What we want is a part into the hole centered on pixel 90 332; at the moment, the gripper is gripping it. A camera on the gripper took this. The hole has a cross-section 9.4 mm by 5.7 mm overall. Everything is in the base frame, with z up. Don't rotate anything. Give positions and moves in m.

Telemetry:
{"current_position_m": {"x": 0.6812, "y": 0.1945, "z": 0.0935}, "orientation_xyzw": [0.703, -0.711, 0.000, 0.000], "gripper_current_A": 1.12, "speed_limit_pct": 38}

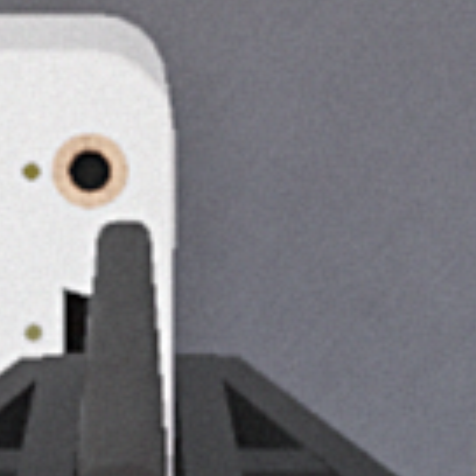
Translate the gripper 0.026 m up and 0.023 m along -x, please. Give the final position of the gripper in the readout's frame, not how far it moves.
{"x": 0.6582, "y": 0.1945, "z": 0.1195}
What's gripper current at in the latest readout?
1.12 A
